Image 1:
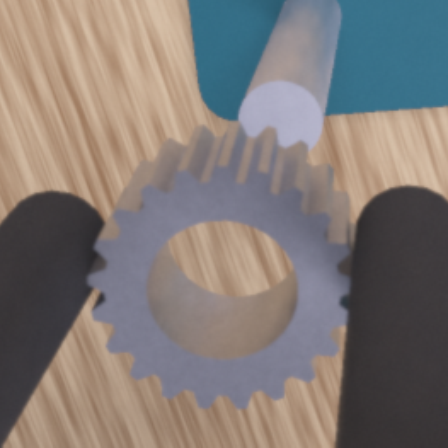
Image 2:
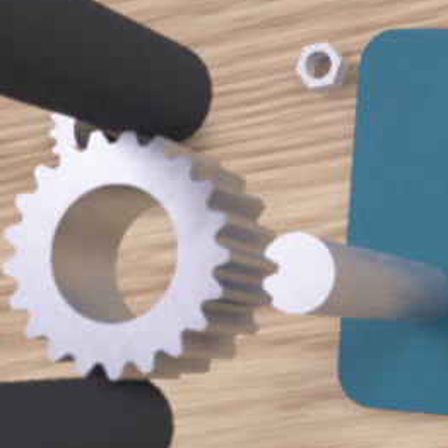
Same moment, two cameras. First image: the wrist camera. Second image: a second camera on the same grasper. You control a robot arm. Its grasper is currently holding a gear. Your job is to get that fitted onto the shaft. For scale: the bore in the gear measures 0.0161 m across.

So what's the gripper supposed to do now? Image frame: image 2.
Swing the gear's rear end 2° down in the image, pivoting on its leading end. Shift the gear 2 mm up in the image. Then guide it straight on.
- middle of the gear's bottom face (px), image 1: (235, 234)
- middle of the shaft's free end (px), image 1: (280, 121)
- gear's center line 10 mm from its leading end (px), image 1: (225, 279)
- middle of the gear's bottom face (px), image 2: (173, 265)
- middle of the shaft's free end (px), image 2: (296, 273)
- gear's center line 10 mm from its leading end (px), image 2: (125, 255)
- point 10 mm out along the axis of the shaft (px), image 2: (266, 268)
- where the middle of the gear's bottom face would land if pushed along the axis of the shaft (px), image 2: (299, 283)
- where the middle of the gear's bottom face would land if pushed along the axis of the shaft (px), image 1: (270, 125)
